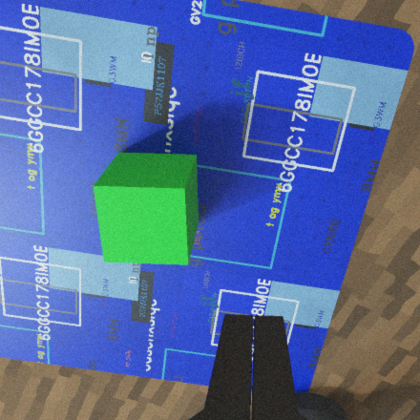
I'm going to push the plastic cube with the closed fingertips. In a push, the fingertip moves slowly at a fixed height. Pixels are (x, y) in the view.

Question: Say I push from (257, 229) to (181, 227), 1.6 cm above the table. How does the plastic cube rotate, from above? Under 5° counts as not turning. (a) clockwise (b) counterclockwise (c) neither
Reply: a
